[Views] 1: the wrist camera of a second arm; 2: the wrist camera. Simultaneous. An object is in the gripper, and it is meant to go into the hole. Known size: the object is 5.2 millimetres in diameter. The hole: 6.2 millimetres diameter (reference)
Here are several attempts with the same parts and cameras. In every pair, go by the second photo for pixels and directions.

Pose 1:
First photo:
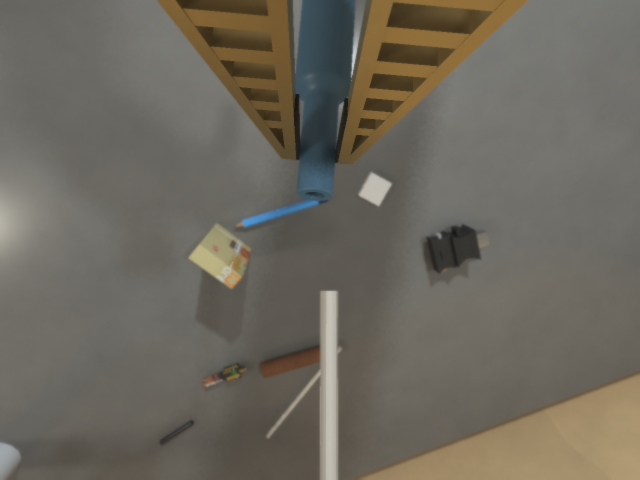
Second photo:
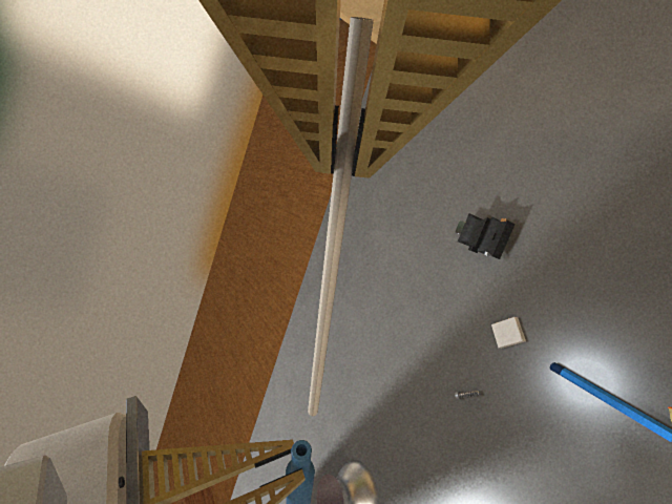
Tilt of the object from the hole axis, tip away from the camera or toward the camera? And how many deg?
toward, 4.5°

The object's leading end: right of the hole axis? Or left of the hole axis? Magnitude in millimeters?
right, 4.3 mm

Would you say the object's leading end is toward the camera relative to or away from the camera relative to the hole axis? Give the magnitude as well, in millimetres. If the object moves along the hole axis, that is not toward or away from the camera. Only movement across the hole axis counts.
away, 9.4 mm

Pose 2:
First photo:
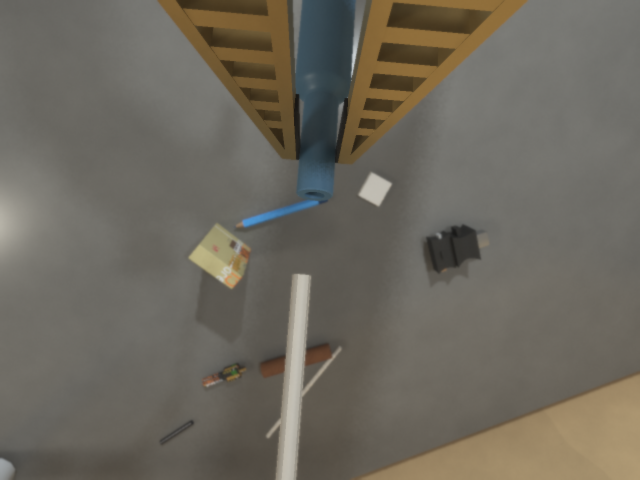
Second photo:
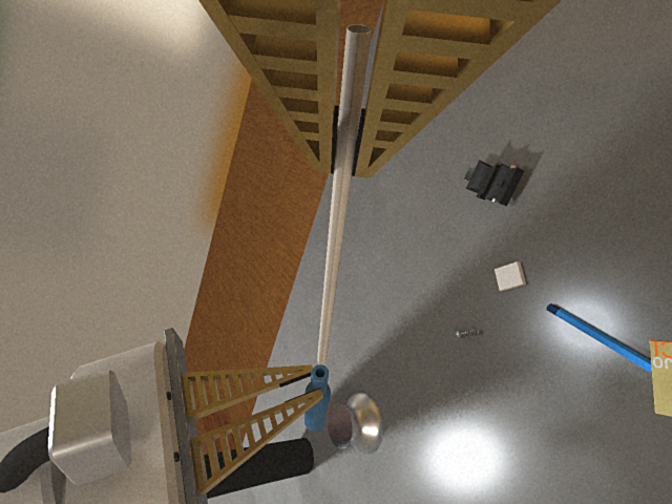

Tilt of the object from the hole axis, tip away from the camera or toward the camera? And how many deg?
0.0°

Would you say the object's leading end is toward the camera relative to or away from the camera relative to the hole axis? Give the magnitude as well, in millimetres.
toward, 2.1 mm
